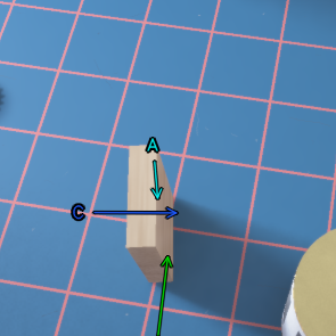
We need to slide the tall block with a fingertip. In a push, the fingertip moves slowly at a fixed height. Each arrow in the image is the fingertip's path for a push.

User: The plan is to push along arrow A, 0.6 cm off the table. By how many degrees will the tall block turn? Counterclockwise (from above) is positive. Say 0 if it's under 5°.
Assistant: 0
